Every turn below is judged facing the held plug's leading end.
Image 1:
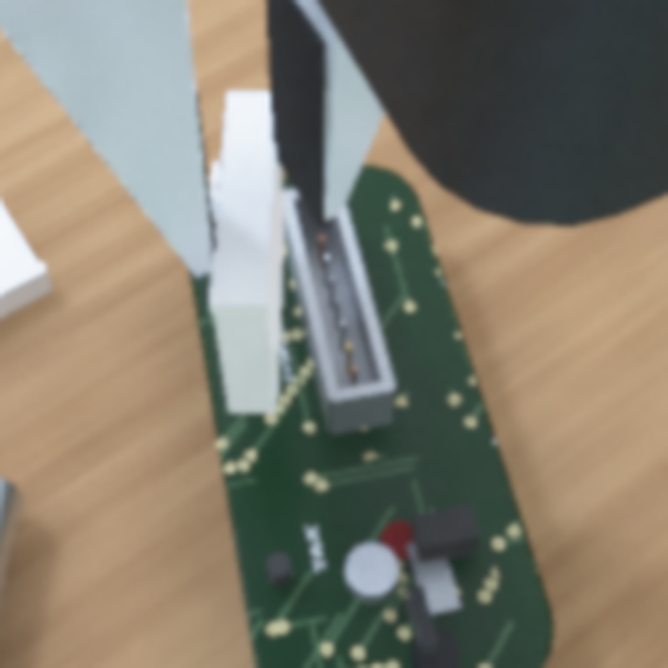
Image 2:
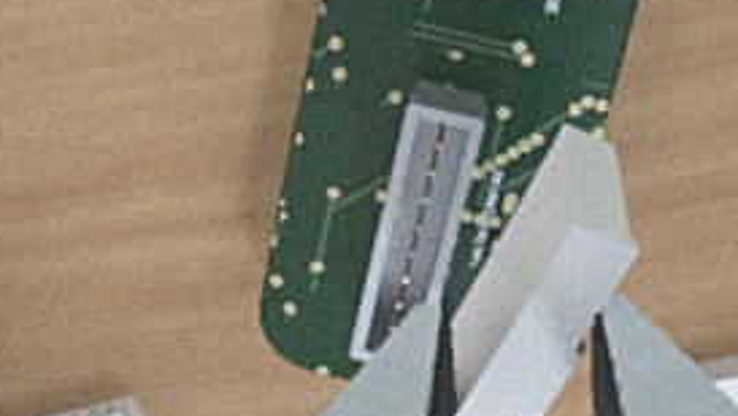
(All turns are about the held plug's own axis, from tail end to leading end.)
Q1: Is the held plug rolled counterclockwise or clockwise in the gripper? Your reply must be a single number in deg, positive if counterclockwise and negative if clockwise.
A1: 28
